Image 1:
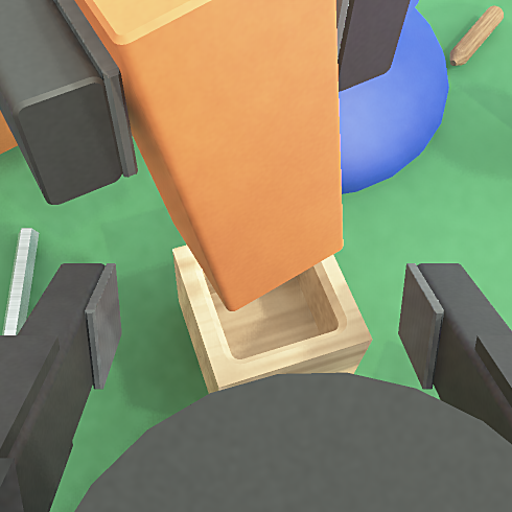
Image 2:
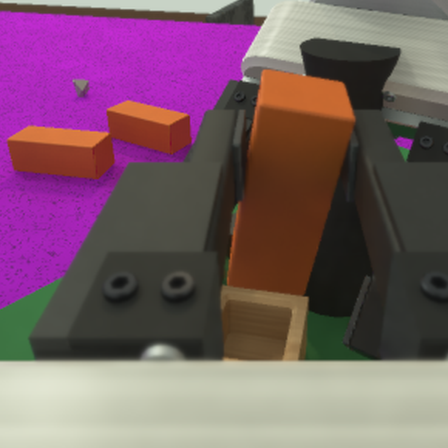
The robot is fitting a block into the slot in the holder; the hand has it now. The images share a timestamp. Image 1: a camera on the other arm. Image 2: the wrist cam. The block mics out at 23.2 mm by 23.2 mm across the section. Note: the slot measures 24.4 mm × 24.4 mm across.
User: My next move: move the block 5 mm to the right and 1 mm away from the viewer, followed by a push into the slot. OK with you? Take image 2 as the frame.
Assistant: No. That move goes the wrong way. Tilt the block's rear end 10° to the left and 5° away from the viewer, pivoting on its tip. Turn it 10° clockwise, as seen from its rear end. Move the block 5 mm to the left and 1 mm away from the viewer. Then slide it straight in.
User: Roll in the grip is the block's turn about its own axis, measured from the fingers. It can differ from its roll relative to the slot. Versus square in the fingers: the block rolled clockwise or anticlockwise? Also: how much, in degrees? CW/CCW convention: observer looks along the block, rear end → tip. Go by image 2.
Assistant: 0°
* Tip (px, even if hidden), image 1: (255, 233)
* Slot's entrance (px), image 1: (269, 292)
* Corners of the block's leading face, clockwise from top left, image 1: (175, 220), (276, 163), (341, 247), (231, 311)
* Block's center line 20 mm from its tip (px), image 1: (237, 166)
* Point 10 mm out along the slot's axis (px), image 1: (272, 270)
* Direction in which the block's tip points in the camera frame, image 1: [0.16, 0.44, 0.88]
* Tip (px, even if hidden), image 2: (266, 263)
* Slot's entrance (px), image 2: (252, 326)
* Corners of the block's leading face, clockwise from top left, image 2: (234, 234), (299, 244), (302, 296), (228, 286)
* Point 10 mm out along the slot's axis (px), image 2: (251, 303)
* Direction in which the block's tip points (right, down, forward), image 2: [-0.18, 0.87, 0.46]
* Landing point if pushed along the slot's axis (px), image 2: (266, 328)
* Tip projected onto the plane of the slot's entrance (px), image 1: (249, 299)
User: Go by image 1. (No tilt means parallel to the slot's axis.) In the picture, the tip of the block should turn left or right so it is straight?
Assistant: left
